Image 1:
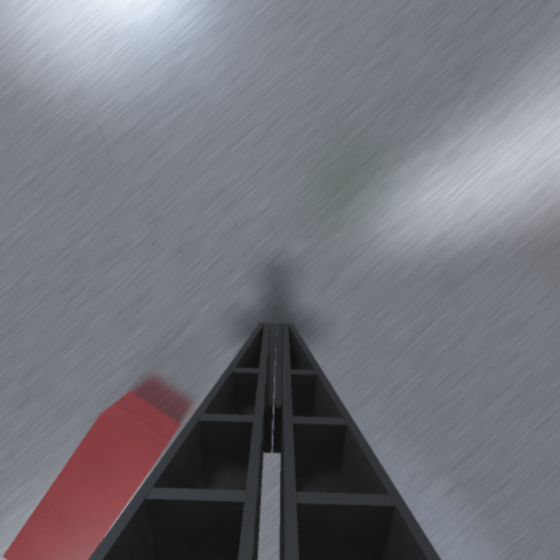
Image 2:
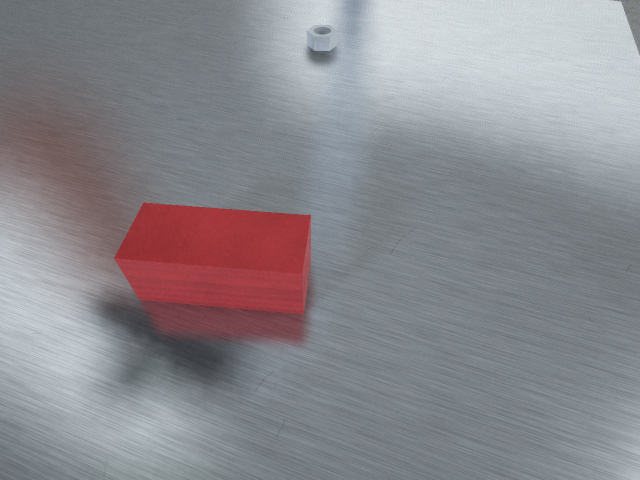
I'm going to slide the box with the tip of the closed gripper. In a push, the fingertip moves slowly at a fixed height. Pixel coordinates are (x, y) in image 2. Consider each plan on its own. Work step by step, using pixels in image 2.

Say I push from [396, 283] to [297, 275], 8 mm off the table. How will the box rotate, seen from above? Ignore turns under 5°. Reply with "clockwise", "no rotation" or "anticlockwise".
Center of mass: [223, 258]
The line of the push goes through the center of mass.
That leaves almost no lever to turn it.
Answer: no rotation

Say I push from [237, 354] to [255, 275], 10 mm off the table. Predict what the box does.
Center of mass: [223, 258]
Looking along the push, its line passes 16 mm right of the center of mass.
Pushing on the right turns it counterclockwise.
Answer: It slides, and turns counterclockwise by about 35° (seen from above).

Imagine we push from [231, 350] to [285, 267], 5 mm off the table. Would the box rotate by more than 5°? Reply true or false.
Center of mass: [223, 258]
Looking along the push, its line passes 26 mm right of the center of mass.
Pushing on the right turns it counterclockwise.
Answer: true

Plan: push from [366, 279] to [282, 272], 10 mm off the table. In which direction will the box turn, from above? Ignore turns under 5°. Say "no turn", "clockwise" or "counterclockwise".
Center of mass: [223, 258]
The line of the push goes through the center of mass.
That leaves almost no lever to turn it.
Answer: no turn

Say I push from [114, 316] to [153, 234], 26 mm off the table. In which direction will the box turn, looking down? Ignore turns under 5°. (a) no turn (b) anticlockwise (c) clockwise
Center of mass: [223, 258]
Looking along the push, its line passes 36 mm left of the center of mass.
Pushing on the left turns it clockwise.
Answer: c

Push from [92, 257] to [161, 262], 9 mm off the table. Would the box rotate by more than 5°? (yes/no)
Center of mass: [223, 258]
The line of the push goes through the center of mass.
That leaves almost no lever to turn it.
Answer: no
